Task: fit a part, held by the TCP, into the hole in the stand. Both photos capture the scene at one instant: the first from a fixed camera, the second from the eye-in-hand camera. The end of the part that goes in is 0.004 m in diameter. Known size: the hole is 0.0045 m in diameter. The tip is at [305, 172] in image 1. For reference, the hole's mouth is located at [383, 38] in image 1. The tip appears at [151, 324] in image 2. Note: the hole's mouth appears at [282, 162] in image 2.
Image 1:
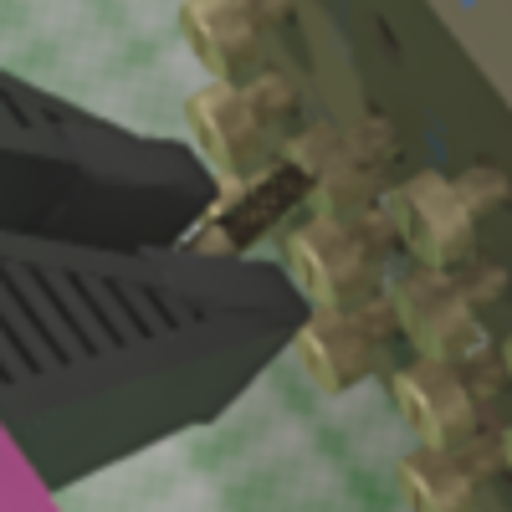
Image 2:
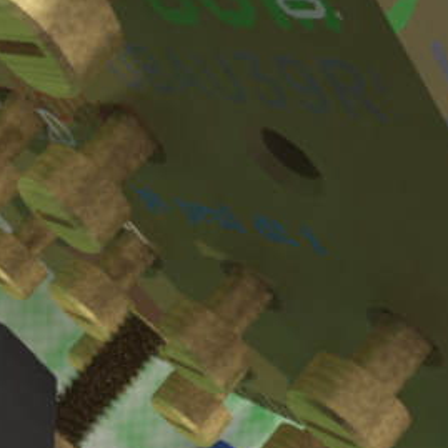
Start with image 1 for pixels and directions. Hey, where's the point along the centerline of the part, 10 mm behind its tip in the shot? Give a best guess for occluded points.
[215, 245]

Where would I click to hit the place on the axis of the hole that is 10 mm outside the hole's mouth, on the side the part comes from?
[286, 95]

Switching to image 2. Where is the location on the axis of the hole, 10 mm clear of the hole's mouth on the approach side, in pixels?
[177, 286]

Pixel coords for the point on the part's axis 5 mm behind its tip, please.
[99, 383]

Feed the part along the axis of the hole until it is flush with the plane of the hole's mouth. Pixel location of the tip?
[258, 198]

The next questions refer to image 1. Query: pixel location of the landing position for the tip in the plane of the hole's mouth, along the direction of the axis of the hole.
[413, 108]

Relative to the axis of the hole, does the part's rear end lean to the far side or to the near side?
far side

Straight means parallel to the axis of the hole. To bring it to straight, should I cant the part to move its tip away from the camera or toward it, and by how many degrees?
Tip away from the camera, 5.5°

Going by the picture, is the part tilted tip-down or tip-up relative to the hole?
tip-up

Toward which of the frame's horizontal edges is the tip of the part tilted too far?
Toward the top edge

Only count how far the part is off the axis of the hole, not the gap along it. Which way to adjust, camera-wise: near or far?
Near.

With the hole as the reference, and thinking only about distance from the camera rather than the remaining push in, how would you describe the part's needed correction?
Closer to the camera
